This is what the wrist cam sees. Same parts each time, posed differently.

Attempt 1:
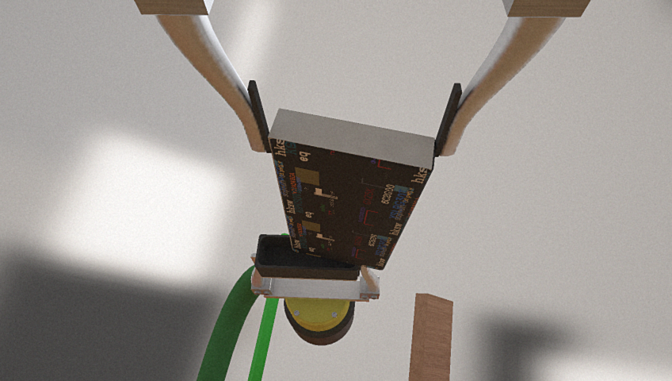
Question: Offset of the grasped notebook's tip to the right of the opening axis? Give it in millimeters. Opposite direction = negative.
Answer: 22.4
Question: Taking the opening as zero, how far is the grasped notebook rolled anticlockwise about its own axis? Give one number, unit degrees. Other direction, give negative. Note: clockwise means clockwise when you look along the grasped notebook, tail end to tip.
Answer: -10
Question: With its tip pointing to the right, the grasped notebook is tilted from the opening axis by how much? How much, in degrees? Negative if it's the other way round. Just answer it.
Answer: -3
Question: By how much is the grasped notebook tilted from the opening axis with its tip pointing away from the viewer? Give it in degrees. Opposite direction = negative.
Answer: 3
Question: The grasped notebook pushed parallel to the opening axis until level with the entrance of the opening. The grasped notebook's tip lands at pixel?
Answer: [340, 251]

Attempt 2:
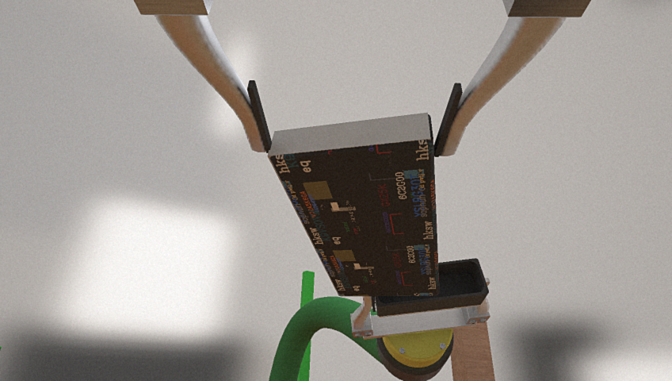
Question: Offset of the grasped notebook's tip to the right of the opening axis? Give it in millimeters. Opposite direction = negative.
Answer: -25.2
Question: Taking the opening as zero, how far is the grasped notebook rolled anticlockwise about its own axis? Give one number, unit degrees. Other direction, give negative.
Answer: -9
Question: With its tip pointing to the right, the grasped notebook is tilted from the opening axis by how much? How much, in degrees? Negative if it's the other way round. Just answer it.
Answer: 8
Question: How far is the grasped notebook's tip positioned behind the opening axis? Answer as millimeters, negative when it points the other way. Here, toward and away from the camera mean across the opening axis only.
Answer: -8.9
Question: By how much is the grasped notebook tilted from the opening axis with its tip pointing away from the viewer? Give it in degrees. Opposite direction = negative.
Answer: -4
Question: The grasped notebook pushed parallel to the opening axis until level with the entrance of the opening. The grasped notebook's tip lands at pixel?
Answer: [387, 287]
